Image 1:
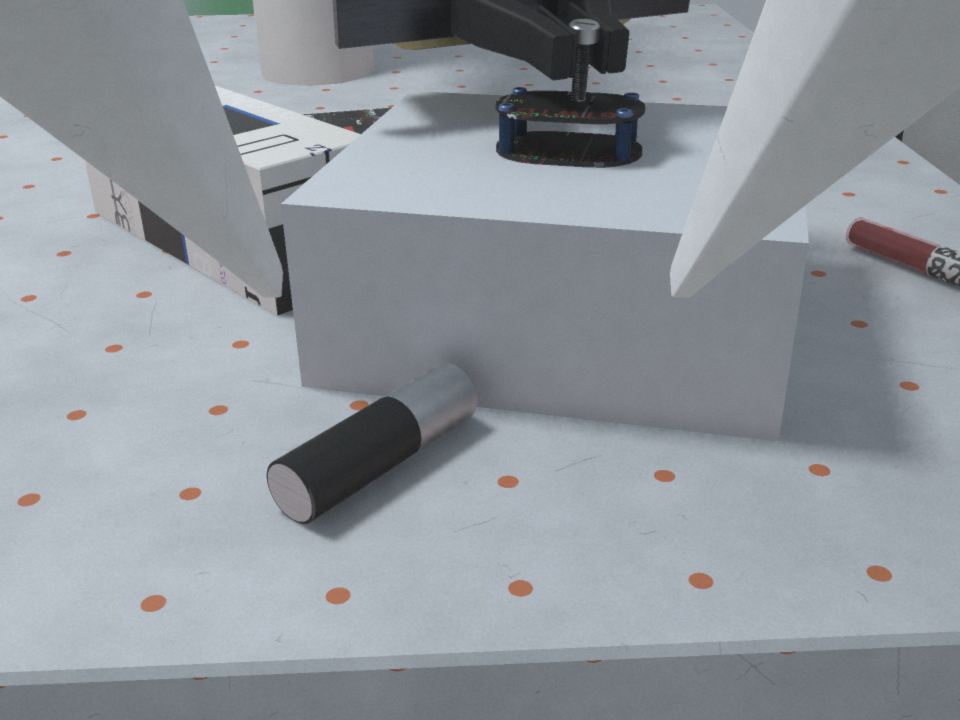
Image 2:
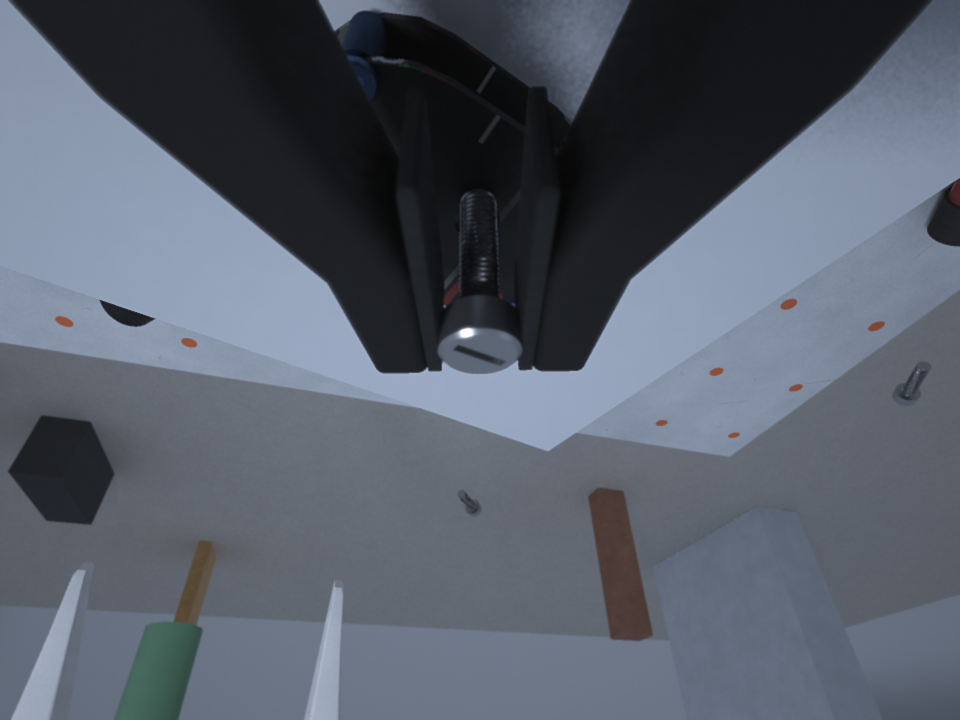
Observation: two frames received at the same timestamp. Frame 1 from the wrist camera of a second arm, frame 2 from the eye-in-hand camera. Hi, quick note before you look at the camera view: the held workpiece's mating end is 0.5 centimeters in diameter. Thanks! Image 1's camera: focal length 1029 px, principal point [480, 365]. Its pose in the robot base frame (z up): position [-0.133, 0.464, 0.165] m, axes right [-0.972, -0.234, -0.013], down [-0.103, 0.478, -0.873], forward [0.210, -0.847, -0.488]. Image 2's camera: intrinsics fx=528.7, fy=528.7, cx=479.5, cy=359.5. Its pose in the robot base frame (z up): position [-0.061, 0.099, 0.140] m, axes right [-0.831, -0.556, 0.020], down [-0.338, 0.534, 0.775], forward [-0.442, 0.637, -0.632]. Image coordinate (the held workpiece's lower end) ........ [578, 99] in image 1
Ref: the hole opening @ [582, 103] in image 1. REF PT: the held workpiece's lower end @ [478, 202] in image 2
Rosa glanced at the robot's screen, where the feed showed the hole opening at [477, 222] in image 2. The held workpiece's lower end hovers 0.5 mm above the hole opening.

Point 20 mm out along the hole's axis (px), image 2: [480, 325]
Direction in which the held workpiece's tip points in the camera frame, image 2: [-0.01, -0.86, 0.51]
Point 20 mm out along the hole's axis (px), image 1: [584, 39]
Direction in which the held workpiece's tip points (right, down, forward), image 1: [-0.03, 0.80, 0.60]
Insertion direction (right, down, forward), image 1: [0.01, 0.87, 0.49]
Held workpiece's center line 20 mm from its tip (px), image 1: [583, 37]
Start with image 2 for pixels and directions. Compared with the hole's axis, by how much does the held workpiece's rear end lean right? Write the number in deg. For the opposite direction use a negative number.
-0.7
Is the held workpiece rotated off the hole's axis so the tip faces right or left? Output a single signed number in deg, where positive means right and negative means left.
+0.7
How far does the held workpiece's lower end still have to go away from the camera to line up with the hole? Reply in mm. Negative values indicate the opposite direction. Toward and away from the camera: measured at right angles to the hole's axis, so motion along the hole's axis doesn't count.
+3.7
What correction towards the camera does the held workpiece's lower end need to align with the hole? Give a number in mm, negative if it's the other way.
-3.7
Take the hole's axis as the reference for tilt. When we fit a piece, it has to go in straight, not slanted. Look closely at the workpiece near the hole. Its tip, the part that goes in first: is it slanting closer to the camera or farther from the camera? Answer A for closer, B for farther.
A
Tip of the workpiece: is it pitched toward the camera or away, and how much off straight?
Toward, 8.2°
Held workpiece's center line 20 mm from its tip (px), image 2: [479, 322]
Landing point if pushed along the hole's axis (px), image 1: [578, 100]
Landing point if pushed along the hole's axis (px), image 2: [478, 200]
